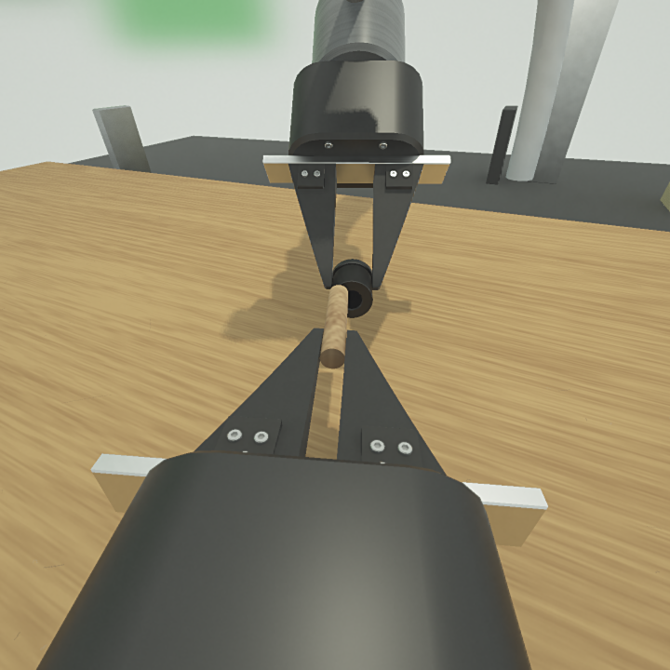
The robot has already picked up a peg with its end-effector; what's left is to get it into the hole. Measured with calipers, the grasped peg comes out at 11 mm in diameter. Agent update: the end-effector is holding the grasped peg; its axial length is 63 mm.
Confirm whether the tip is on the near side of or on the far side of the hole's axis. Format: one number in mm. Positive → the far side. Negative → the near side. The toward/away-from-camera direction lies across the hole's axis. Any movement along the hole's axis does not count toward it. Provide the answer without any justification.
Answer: -6.0

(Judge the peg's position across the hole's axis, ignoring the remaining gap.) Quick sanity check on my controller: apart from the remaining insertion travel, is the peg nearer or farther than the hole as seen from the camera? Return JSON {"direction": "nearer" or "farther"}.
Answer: {"direction": "nearer"}

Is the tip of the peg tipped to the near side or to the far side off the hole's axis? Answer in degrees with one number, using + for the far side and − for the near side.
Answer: 2

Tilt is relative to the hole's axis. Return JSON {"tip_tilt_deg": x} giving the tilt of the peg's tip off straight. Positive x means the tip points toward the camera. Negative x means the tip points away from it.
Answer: {"tip_tilt_deg": -2}
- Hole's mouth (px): (351,300)
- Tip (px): (338,293)
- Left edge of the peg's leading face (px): (329,293)
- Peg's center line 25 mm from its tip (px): (336,315)
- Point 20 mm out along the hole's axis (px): (350,318)
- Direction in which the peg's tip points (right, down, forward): [0.05, -0.55, 0.84]
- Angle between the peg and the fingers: 2°
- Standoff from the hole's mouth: 3.7 mm
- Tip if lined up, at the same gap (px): (351,303)
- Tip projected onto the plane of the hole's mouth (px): (339,290)
